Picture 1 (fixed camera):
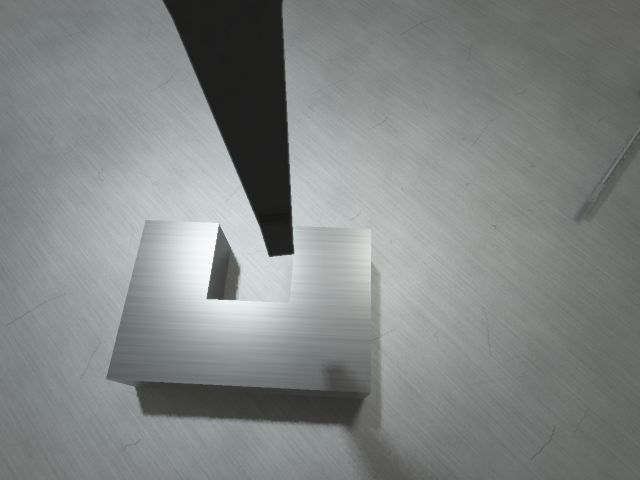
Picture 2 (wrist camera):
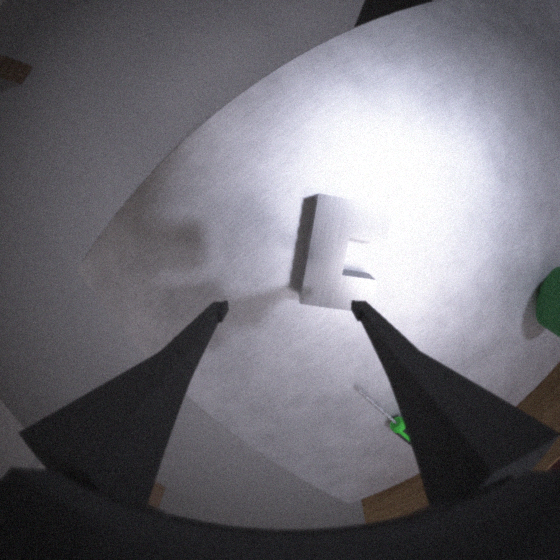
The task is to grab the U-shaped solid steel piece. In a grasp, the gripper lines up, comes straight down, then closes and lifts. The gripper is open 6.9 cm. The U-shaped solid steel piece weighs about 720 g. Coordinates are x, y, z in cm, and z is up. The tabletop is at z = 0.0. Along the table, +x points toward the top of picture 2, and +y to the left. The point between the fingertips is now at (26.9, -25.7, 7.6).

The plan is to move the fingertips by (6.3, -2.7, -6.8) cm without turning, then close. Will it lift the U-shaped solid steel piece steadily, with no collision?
No.
